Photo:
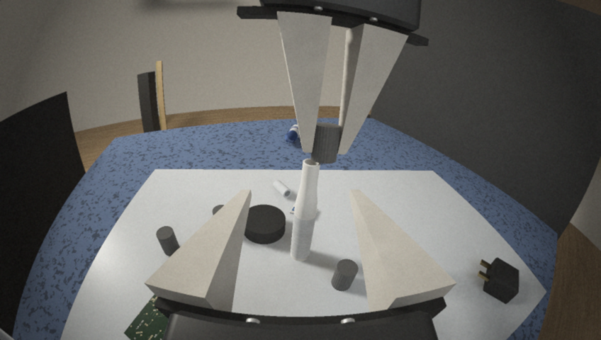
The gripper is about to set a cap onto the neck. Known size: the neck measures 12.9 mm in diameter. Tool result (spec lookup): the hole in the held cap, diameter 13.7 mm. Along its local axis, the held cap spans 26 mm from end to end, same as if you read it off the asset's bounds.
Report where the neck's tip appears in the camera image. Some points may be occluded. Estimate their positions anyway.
x=311, y=162
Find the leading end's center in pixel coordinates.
x=323, y=159
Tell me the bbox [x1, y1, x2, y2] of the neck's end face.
[303, 158, 320, 166]
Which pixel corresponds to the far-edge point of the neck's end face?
x=312, y=158
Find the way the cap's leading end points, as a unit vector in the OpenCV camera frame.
[-0.07, 0.92, 0.39]
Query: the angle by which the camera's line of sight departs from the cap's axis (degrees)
71 degrees
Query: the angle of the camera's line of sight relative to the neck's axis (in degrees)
64 degrees
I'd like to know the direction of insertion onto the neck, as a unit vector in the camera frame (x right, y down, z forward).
[-0.09, 0.87, 0.48]
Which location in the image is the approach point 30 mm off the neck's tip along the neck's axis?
x=316, y=123
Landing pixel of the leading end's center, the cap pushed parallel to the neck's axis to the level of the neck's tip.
x=322, y=162
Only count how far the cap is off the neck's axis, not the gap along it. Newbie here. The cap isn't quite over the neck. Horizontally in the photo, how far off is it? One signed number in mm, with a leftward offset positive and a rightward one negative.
-8 mm
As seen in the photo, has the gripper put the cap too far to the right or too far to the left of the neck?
It has put it too far to the right.
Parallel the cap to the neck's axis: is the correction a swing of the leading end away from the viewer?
yes
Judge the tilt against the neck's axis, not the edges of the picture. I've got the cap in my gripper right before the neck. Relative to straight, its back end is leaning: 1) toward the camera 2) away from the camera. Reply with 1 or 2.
2
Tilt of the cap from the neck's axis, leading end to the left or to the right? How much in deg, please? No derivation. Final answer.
right, 2 degrees
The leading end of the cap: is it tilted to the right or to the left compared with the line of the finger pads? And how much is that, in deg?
right, 1 degree
